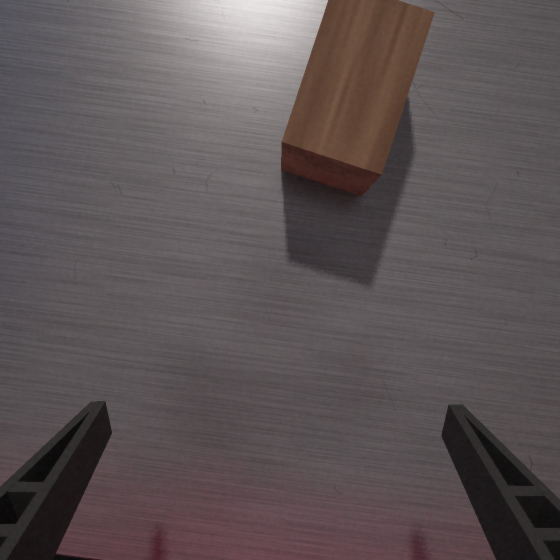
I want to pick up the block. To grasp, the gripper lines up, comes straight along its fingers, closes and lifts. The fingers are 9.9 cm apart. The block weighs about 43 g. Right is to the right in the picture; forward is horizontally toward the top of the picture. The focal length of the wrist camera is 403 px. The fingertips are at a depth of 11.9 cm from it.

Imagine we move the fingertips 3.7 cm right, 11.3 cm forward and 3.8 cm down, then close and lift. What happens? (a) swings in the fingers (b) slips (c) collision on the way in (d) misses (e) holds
e
